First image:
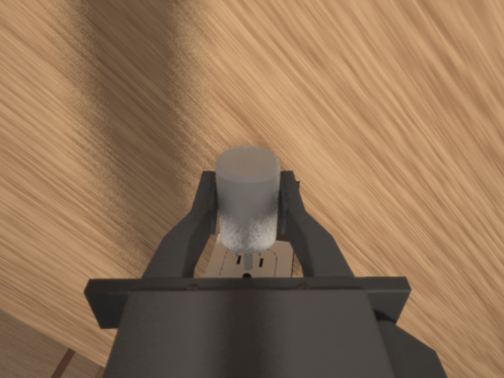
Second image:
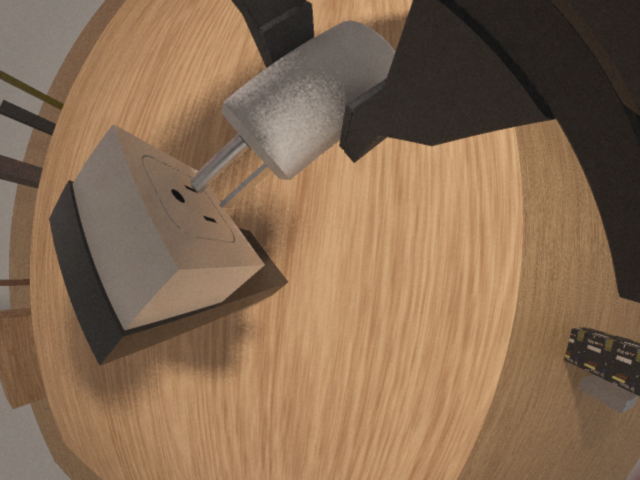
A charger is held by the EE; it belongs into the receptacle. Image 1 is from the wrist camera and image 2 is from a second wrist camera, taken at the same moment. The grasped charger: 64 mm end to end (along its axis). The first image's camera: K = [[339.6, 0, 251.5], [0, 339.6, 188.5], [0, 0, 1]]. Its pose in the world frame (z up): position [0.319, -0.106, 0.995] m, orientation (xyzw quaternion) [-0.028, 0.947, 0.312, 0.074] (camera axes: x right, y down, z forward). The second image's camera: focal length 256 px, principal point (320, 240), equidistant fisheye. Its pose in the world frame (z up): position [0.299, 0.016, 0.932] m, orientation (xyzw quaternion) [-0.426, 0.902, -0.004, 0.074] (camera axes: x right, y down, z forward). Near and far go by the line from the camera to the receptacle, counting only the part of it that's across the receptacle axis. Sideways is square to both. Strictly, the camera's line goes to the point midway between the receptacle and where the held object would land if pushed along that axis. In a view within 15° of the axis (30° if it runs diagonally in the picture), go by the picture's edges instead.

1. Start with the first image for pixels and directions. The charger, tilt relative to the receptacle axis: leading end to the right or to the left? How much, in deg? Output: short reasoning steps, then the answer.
Leading end at (248, 259)
50 mm back along its center line: (248, 185)
If it were straight, that would be at (248, 185)
The difference has a component of 0.3 px to the left
At about 2.17 px/mm, that's 0.3 / 2.17 = 0.1 mm
Its tail end leans asin(0.1 / 50) = 0° that way
Final answer: 0 degrees
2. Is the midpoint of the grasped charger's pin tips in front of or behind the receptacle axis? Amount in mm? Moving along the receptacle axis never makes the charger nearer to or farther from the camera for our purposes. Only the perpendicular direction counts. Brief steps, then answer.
The first image: leading end at (248, 259), receptacle at (248, 268)
The second image: leading end at (205, 189), receptacle at (190, 200)
Let g be the gap along the axis, d the offset away from the first image's camera, and s the offset to the right in the first image
s ≈ -0.1 mm
In the first image it looks 4.8 mm out along the axis: 0.65 g + 0.76 d = 4.8
In the second image it looks 5.1 mm out along the axis: 0.95 g + 0.29 d - 0.14 s = 5.1
Solving: g = 4.6 mm, d = 2.4 mm
Final answer: 2.4 mm behind
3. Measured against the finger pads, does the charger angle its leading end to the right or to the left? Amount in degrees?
0 degrees
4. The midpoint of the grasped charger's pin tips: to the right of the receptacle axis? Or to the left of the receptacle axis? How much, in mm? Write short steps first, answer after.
Leading end at (248, 259), receptacle at (248, 268)
Gap along the axis ≈ 4.7 mm
Pushed straight in, it lands at (248, 264)
Its miss has a component of 0.2 px to the left
Scale that way ≈ 1.8 px/mm
Offset = 0.2 / 1.8 = 0.1 mm
Final answer: 0.1 mm left
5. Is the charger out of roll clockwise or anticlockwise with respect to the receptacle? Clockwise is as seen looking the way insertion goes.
Anticlockwise
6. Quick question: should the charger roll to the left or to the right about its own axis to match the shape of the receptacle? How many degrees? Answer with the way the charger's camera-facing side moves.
10 degrees left
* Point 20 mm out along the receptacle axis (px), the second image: (241, 151)
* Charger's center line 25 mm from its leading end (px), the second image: (270, 130)
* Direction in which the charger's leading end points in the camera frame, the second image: [-0.77, 0.64, 0.06]
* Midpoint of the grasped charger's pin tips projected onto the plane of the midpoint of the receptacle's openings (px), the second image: (194, 200)
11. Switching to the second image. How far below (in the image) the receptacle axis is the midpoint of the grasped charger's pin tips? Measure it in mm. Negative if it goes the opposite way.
0.8
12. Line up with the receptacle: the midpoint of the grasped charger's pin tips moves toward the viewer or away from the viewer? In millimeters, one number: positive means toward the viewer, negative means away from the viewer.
2.2
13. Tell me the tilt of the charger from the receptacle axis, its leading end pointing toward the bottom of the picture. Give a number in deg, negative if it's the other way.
0
